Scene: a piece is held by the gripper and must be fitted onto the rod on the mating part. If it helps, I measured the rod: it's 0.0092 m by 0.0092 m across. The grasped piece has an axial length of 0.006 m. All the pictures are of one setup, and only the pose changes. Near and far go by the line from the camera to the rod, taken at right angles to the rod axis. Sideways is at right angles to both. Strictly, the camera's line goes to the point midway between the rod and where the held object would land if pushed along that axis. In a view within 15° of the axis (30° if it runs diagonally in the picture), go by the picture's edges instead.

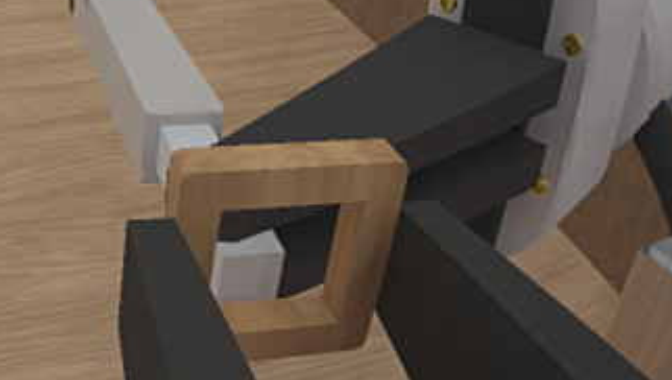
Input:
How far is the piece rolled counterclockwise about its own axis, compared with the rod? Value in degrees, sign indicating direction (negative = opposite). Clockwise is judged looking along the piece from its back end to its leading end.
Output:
0

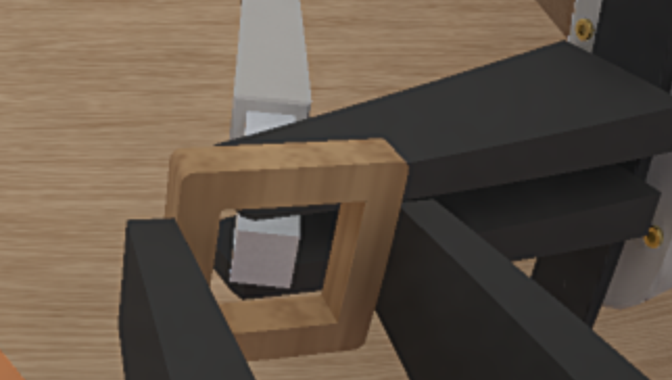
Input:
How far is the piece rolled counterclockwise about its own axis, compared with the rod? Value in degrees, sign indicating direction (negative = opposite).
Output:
-1

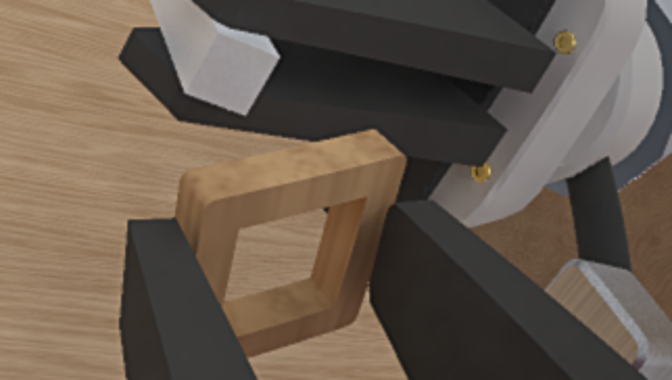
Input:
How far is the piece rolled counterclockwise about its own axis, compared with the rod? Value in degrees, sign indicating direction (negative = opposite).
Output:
22
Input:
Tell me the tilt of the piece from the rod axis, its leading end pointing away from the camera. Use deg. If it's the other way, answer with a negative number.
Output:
-8
